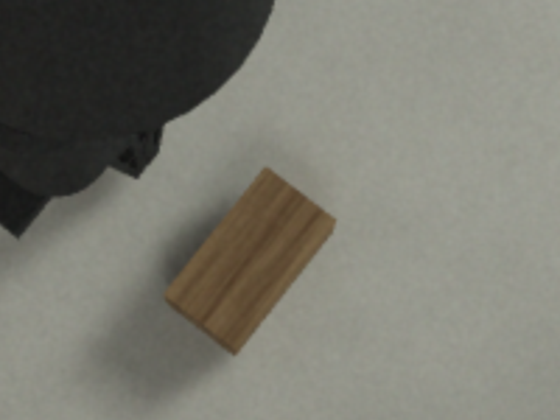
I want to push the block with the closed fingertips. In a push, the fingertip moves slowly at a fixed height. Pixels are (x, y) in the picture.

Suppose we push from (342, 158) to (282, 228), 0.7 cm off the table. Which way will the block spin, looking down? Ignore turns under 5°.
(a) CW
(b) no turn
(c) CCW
b
